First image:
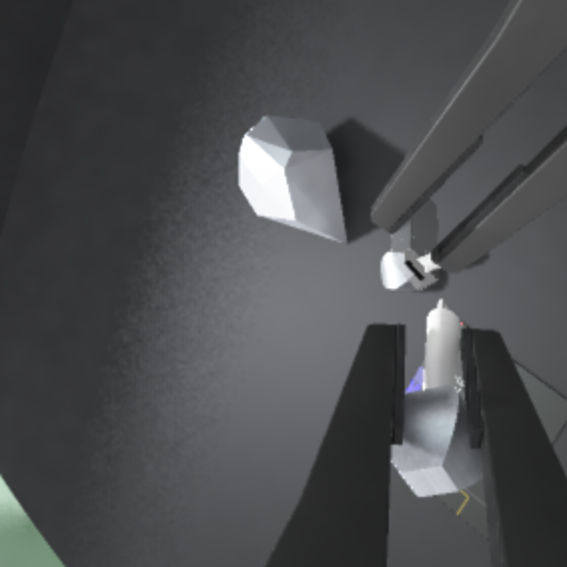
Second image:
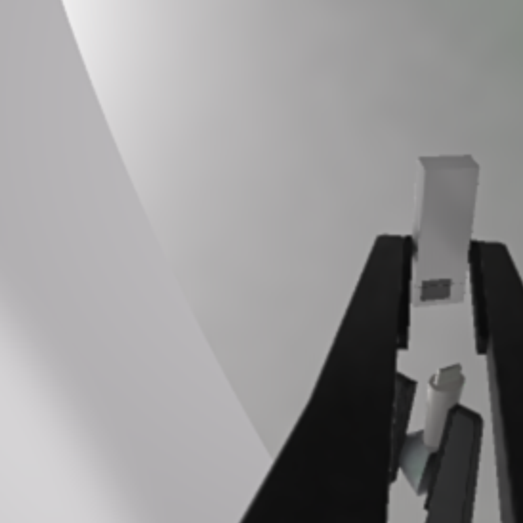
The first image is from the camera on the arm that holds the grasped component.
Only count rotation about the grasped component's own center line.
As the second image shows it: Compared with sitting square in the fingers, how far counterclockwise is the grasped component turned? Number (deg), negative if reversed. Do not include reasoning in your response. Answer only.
-26
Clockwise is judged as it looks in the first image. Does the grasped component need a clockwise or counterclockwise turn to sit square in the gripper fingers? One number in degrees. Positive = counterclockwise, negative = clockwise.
-26
